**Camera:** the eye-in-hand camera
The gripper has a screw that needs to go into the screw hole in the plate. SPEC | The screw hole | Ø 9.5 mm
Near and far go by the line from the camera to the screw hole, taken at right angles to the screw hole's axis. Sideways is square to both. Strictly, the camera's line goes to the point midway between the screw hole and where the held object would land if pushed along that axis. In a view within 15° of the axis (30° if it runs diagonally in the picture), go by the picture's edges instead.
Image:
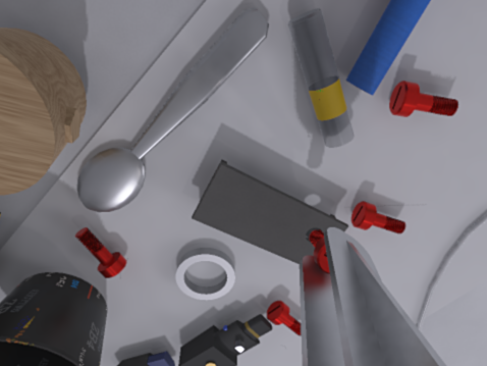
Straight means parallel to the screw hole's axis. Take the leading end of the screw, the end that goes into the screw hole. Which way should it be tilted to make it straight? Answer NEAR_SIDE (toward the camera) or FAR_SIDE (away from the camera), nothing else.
NEAR_SIDE
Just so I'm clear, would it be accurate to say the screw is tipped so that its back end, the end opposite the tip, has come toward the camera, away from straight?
Yes
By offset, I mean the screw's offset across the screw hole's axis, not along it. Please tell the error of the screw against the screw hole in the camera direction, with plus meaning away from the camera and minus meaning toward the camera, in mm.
-7.9 mm
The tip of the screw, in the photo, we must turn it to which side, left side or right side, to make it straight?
right
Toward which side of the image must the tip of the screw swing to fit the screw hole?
Right
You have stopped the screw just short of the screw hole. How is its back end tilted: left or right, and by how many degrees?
Right, 8.0°
